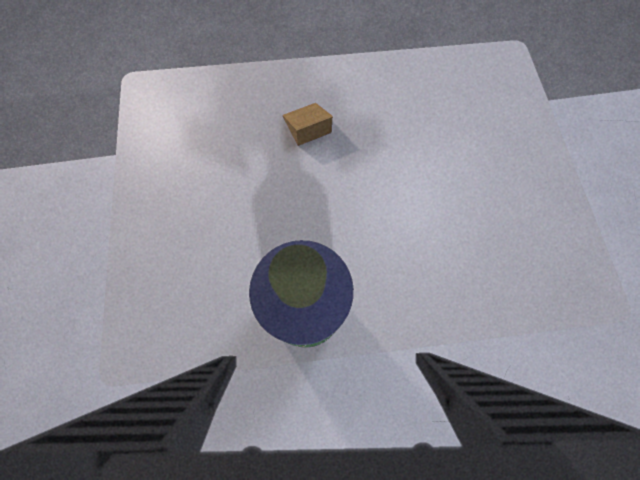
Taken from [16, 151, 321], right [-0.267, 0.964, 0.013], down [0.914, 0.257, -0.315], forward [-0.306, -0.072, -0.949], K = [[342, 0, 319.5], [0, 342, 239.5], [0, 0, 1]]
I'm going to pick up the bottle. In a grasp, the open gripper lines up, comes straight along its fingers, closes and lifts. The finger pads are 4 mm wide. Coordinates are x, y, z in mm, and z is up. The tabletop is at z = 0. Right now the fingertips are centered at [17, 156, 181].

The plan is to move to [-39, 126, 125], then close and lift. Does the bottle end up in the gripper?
Yes.

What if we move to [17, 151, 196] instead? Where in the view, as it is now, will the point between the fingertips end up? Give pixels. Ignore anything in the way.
[314, 356]

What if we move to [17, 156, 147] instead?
[324, 358]

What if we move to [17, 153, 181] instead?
[318, 357]

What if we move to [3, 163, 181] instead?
[351, 330]

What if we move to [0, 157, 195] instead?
[341, 313]

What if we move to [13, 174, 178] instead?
[371, 363]

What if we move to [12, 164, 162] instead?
[344, 352]
